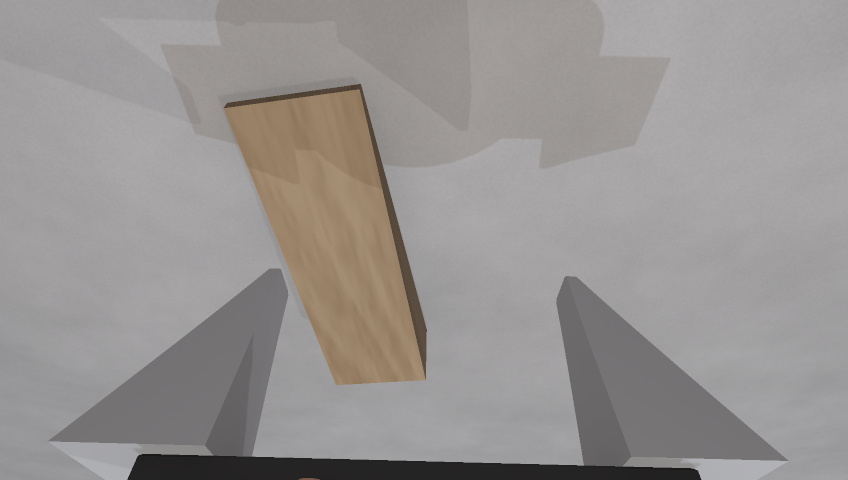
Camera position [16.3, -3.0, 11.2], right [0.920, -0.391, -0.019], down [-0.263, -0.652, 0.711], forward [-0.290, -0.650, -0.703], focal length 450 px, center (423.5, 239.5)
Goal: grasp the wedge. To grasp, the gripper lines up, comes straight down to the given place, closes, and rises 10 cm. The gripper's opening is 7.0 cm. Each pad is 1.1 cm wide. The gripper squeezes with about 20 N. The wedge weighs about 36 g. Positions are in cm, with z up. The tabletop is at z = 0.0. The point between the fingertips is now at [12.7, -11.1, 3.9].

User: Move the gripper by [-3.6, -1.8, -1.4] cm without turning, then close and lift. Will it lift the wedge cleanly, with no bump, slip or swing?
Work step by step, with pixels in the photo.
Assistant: Open fingertips: [236, 306] and [451, 311]
Their height above the table: 2.5 cm
Way in: clear.
Between the pads: nothing. They close 0.9 cm short of it.
Answer: No.
